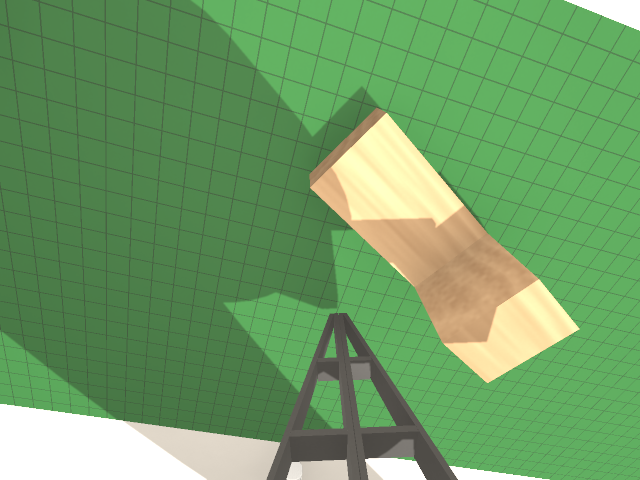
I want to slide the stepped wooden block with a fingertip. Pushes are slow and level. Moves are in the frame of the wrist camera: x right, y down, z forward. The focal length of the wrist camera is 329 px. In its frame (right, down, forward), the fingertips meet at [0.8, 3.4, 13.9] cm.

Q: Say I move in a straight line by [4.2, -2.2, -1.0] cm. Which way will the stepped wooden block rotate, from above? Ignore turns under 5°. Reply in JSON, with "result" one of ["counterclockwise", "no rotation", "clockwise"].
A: {"result": "counterclockwise"}
